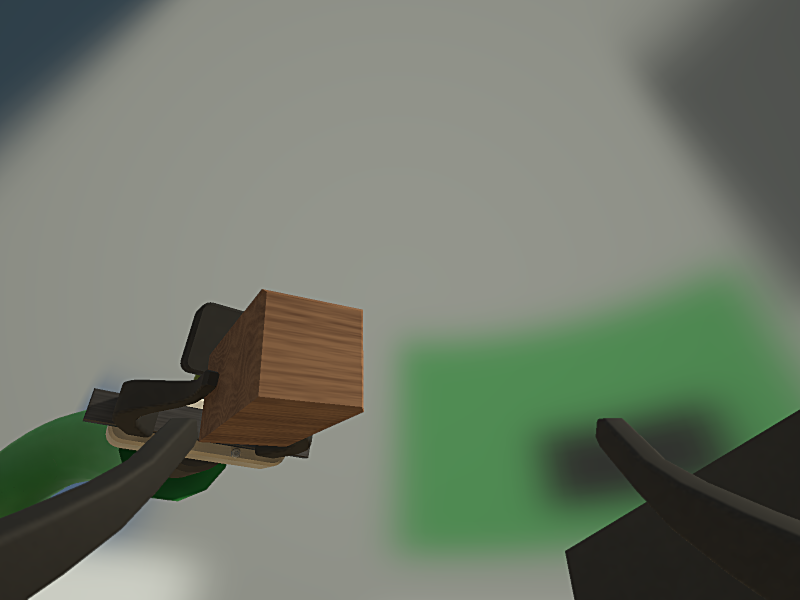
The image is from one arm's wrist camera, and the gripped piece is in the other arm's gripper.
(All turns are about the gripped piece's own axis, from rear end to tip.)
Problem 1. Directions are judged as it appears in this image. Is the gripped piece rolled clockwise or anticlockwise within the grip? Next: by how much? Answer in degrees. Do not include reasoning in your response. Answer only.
anticlockwise, 7 degrees
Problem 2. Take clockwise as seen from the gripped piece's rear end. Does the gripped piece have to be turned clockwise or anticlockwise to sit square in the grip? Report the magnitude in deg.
anticlockwise, 7 degrees
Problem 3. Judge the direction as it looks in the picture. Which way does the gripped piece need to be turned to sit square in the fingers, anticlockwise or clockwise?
clockwise
